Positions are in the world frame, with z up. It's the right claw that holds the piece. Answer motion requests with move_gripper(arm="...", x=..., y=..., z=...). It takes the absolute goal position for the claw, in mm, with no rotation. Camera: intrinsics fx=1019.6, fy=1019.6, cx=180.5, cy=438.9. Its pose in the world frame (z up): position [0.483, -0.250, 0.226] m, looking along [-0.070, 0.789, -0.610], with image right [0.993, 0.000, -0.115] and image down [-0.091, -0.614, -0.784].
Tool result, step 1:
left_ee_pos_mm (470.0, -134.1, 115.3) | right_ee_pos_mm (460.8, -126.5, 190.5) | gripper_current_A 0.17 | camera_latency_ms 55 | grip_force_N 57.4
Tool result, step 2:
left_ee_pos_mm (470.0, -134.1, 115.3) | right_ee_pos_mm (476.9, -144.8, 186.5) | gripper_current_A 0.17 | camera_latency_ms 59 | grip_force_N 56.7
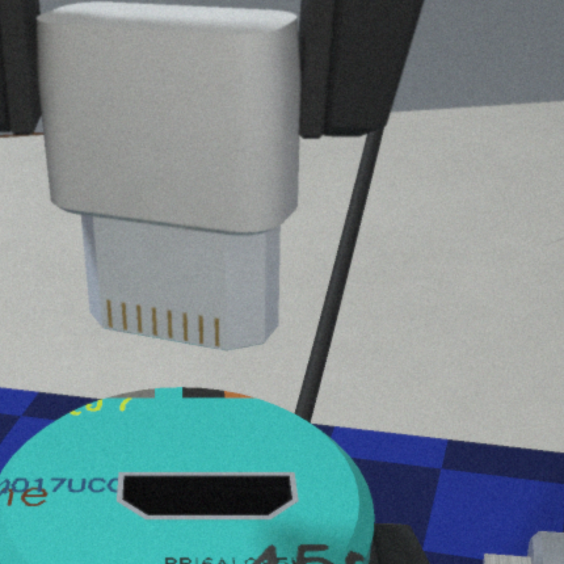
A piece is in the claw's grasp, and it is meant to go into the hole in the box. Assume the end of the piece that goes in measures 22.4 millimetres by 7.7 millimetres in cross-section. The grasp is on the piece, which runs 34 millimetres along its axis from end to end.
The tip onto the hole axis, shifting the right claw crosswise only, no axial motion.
move_gripper(arm="right", x=480.9, y=-142.1, z=186.0)
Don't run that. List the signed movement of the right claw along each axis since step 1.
(16.1, -18.3, -4.0)
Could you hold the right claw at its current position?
move_gripper(arm="right", x=476.9, y=-144.8, z=186.5)
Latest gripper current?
0.17 A
